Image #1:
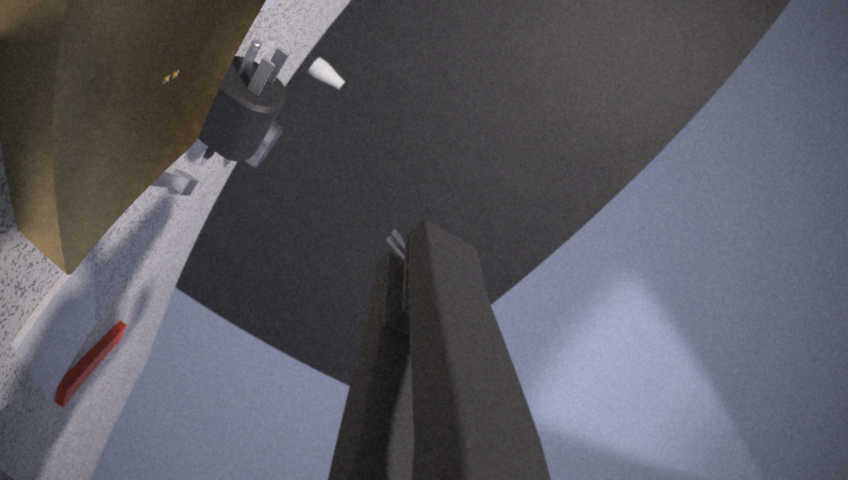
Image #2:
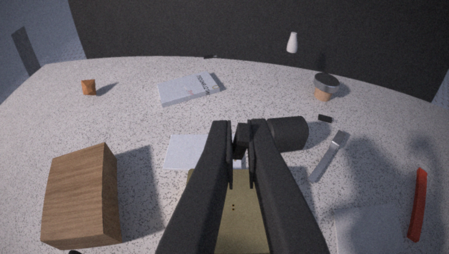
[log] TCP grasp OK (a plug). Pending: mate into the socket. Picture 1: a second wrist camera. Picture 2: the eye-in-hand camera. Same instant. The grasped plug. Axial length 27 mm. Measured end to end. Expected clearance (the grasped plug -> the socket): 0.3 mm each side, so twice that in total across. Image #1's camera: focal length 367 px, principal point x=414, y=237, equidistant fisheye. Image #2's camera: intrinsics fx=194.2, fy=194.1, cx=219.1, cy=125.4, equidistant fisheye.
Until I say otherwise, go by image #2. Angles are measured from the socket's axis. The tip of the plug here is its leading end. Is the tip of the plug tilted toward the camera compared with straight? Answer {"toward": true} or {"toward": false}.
{"toward": false}
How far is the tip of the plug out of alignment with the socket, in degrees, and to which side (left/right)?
6.9 degrees, left
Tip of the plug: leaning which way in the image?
Left
